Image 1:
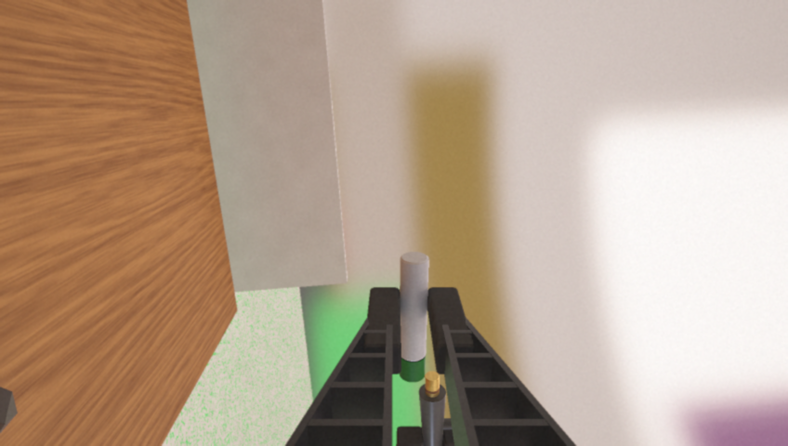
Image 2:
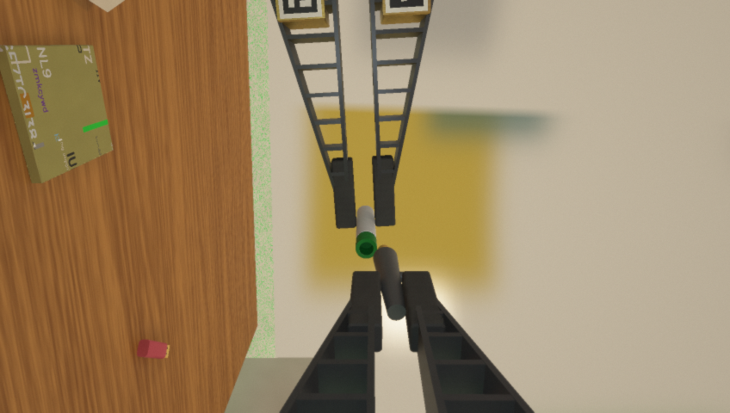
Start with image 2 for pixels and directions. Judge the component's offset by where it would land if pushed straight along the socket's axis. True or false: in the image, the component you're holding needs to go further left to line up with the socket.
True
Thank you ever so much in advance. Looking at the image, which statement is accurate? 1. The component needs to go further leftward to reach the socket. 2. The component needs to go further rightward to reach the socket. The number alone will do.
1
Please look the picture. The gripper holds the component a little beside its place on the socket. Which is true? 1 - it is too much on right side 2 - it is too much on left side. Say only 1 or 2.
1
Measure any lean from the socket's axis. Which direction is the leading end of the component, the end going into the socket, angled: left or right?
left
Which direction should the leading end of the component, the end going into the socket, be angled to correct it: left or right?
right
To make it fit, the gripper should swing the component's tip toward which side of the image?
Right
